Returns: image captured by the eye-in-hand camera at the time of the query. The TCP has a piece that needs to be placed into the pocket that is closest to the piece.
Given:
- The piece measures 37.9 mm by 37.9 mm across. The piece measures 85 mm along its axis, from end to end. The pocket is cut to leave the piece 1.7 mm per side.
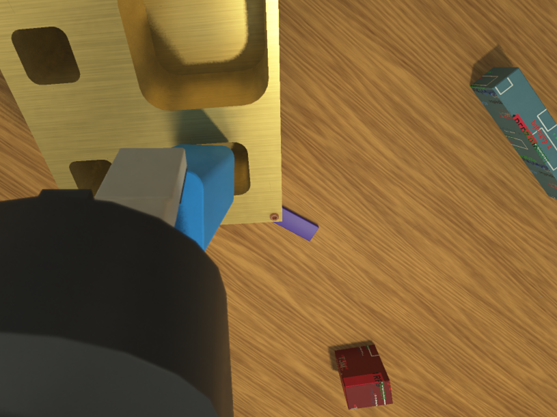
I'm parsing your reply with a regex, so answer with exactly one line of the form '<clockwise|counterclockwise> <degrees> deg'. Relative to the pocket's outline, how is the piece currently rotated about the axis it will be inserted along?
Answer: clockwise 4.0 deg

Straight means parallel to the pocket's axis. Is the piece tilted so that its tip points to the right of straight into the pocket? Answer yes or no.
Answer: yes

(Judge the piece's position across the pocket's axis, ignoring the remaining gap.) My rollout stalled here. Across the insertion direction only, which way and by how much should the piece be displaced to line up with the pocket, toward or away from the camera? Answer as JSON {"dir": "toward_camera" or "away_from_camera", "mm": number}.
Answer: {"dir": "away_from_camera", "mm": 6}

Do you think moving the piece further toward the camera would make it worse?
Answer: Yes

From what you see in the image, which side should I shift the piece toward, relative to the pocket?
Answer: The right

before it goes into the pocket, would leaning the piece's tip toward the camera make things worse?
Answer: no
